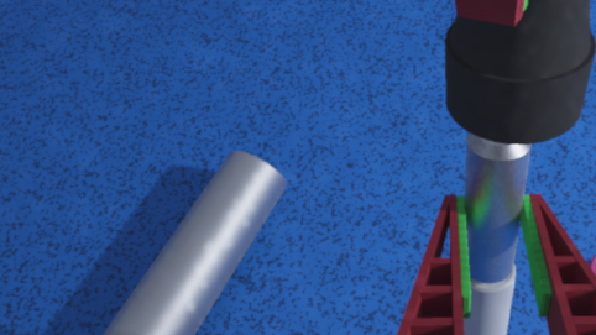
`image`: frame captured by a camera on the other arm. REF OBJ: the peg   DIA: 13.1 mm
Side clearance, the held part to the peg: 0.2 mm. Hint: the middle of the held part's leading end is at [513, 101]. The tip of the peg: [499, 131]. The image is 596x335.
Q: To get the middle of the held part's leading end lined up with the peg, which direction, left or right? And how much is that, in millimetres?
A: 1.7 mm left

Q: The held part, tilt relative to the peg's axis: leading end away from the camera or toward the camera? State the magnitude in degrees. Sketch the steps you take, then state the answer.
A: Leading end at [513, 101]
10 mm back along its center line: [519, 40]
If it were straight, that would be at [519, 38]
The difference has a component of 1.7 px toward the camera
At about 3.63 px/mm, that's 1.7 / 3.63 = 0.5 mm
Its back end leans asin(0.5 / 10) = 3° that way, so its leading end points away from the camera
=> 3° away

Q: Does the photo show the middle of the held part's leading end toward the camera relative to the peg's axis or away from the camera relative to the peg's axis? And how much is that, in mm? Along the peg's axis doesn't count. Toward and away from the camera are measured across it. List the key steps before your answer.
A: Leading end at [513, 101], peg at [499, 131]
Gap along the axis ≈ 19.9 mm
Pushed straight on, it lands at [502, 198]
Its miss has a component of 65.9 px toward the camera
Scale that way ≈ 3.49 px/mm
Offset = 65.9 / 3.49 = 18.9 mm
=> 18.9 mm toward
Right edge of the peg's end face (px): [522, 133]
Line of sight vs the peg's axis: 53°
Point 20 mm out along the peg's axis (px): [508, 38]
